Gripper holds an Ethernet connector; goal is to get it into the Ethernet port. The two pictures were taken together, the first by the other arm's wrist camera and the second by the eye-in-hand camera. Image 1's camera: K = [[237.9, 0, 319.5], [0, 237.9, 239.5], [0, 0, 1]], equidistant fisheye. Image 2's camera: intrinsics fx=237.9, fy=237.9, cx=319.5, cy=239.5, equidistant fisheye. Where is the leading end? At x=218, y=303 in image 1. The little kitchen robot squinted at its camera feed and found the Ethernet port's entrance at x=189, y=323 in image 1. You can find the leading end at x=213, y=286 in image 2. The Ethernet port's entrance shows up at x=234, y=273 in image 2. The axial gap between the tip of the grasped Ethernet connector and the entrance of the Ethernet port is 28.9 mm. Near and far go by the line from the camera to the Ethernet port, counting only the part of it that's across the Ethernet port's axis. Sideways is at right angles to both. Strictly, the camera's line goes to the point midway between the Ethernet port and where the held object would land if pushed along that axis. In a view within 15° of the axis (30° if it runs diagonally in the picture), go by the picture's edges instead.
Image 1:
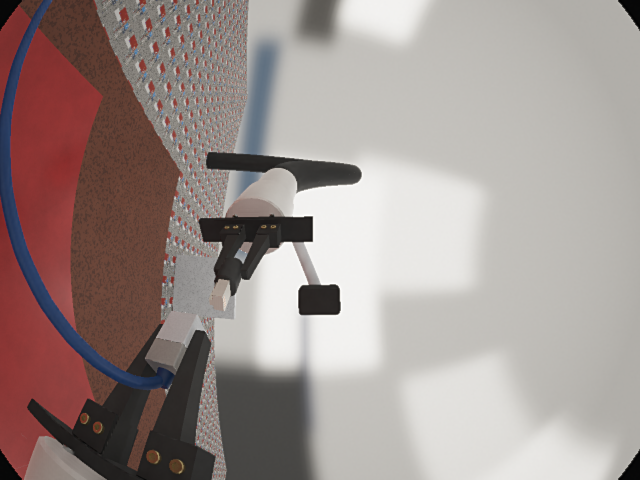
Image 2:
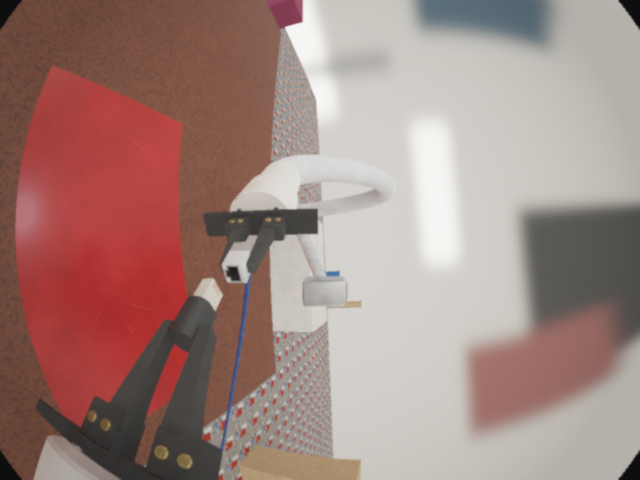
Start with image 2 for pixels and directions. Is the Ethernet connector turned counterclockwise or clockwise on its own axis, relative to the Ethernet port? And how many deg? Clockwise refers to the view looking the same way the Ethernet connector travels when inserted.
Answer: Counterclockwise, 9°
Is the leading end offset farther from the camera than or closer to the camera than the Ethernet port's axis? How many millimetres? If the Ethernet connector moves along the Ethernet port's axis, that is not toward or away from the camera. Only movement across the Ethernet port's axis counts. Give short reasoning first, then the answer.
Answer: Image 2: leading end at x=213, y=286, Ethernet port at x=234, y=273
Image 1: leading end at x=218, y=303, Ethernet port at x=189, y=323
Let g be the gap along the axis, d the offset away from image 2's camera, and s the offset to the right in image 2
s ≈ -7.9 mm
In image 2 it looks 11.0 mm out along the axis: 0.69 g + 0.72 d + 0.03 s = 11.0
In image 1 it looks 9.0 mm across the axis (right is positive): -0.95 d + 0.32 s = 9.0
Solving: g = 28.9 mm, d = -12.1 mm
Final answer: Closer, 12.1 mm
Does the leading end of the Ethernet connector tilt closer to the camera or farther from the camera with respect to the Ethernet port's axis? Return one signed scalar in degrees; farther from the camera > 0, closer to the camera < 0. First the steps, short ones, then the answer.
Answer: If it were straight, the Ethernet connector would be seen about 49° from end-on
It's seen about 50° from end-on
Its rear end leans 50 - 49 = 1° farther from the camera, so its leading end points closer to the camera
Final answer: -1
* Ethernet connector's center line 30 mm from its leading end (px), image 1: x=231, y=272
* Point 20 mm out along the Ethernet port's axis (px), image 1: x=204, y=294
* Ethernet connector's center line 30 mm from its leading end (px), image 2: x=189, y=332
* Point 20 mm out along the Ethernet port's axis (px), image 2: x=224, y=295
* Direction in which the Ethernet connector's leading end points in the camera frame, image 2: [0.04, -0.52, 0.86]
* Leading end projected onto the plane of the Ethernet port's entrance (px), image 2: x=229, y=255
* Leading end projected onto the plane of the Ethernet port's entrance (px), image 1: x=200, y=343
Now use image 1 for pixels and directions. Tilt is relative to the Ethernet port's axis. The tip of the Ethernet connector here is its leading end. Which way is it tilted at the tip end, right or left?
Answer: right
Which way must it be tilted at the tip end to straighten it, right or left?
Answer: left
